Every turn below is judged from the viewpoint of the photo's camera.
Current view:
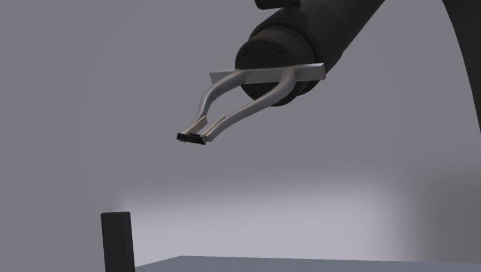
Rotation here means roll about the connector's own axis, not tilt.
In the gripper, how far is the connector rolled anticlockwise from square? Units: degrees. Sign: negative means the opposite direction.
-10
